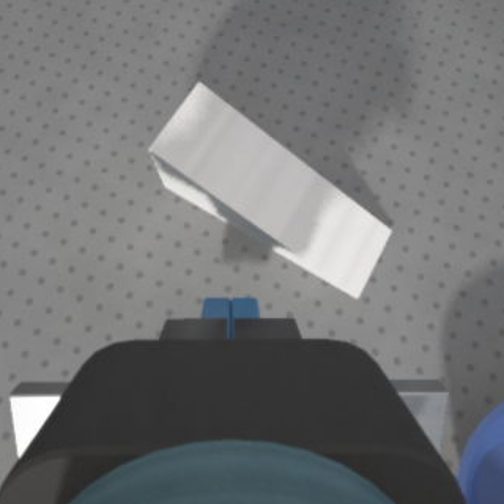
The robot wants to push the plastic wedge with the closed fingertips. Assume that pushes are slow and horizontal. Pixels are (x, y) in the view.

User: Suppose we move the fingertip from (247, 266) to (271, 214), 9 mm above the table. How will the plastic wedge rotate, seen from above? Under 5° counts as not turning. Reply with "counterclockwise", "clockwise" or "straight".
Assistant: counterclockwise
